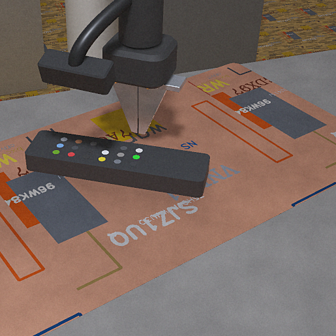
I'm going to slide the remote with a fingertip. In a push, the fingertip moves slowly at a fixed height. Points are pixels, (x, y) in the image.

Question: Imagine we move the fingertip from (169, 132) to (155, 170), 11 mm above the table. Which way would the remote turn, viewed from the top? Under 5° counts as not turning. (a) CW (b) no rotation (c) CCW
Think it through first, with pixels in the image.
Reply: In the image, it goes mostly down.
The center of mass is at (116, 162).
The push's line passes right of the center of mass.
Pushing down, right of the center of mass, turns it clockwise.
Answer: a
